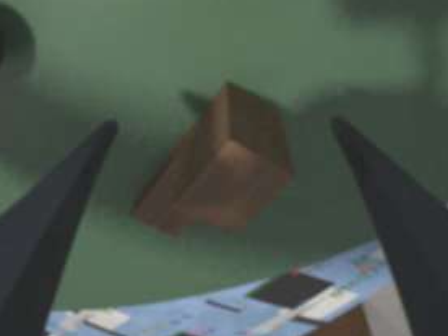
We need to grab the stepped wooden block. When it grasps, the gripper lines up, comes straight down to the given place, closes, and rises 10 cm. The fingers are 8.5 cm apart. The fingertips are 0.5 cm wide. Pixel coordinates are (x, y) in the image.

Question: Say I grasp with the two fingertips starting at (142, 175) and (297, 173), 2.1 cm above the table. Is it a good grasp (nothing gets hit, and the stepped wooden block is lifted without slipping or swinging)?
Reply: No
